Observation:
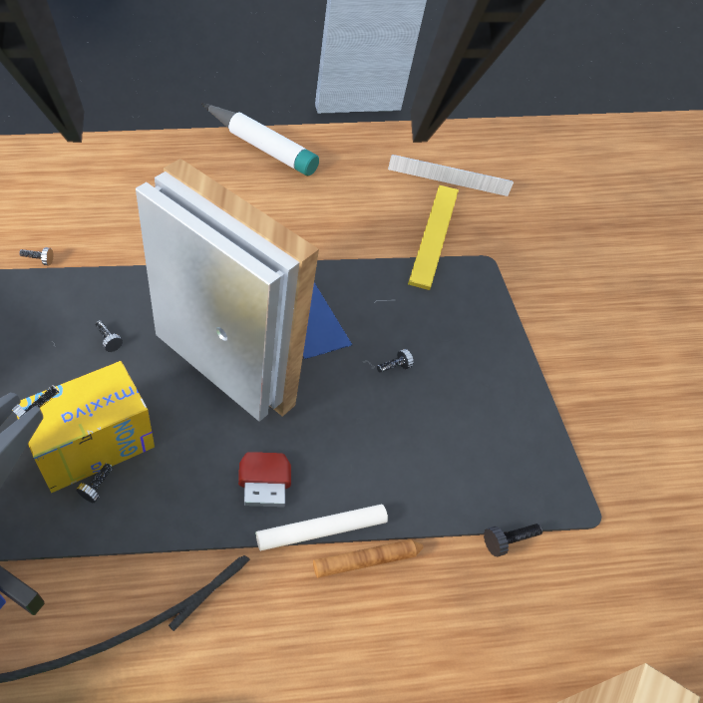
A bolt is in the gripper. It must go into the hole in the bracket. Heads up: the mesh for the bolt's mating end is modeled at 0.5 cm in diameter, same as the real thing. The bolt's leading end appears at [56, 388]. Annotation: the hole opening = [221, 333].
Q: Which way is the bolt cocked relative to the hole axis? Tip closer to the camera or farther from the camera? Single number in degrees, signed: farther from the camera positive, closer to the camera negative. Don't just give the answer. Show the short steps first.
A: If it were straight, the bolt would be seen about 78° from end-on
It's seen about 85° from end-on
Its rear end leans 85 - 78 = 7° farther from the camera, so its tip points closer to the camera
Final answer: -7
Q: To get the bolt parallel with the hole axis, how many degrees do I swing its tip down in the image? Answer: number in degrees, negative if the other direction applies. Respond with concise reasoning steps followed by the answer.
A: Tip at [56, 388]
10 mm back along its center line: [38, 403]
If it were straight, that would be at [37, 401]
The difference has a component of 2.1 px down in the image
At about 2.24 px/mm, that's 2.1 / 2.24 = 0.9 mm
Its rear end leans asin(0.9 / 10) = 5° that way, so its tip points up in the image
Final answer: 5
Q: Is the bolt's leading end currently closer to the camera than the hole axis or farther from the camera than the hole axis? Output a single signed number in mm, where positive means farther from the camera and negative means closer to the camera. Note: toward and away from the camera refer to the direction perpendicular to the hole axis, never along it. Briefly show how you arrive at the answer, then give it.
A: Tip at [56, 388], hole at [221, 333]
Gap along the axis ≈ 80.6 mm
Pushed straight in, it lands at [186, 298]
Its miss has a component of 7.8 px farther from the camera
Scale that way ≈ 0.87 px/mm
Offset = 7.8 / 0.87 = 9.0 mm
Final answer: 9.0
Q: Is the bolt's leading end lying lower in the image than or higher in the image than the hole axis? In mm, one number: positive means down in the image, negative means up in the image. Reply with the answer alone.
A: -24.7
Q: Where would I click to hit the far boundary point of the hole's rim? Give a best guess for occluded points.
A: [219, 335]
